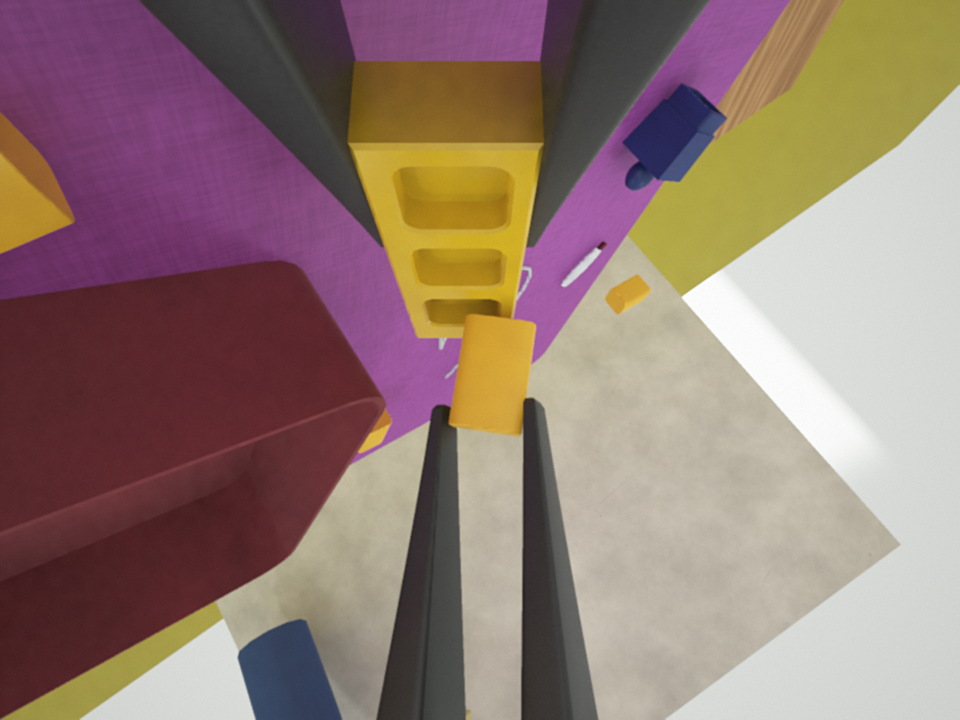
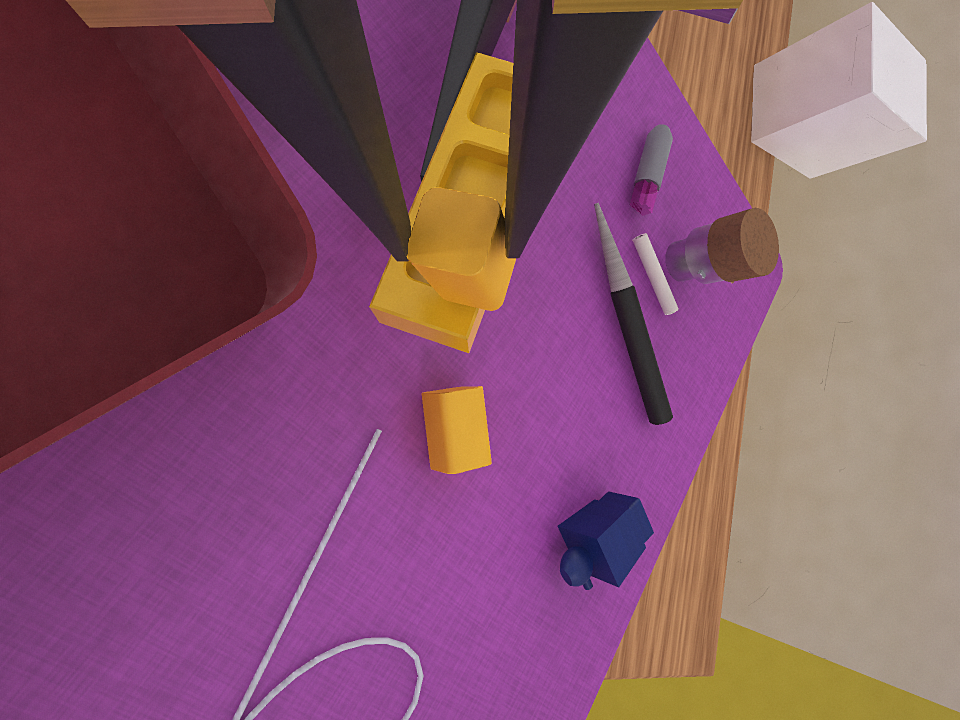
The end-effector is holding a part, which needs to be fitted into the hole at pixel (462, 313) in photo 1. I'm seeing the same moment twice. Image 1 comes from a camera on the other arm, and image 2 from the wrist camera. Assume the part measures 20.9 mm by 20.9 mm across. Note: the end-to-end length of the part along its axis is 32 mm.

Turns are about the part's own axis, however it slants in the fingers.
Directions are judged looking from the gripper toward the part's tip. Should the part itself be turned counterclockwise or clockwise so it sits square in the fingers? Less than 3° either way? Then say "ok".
Counterclockwise
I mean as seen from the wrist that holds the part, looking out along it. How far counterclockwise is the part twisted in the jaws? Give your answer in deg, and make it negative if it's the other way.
-18
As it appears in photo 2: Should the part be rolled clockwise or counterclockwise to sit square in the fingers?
Counterclockwise
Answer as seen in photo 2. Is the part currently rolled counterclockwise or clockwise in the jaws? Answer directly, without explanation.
Clockwise
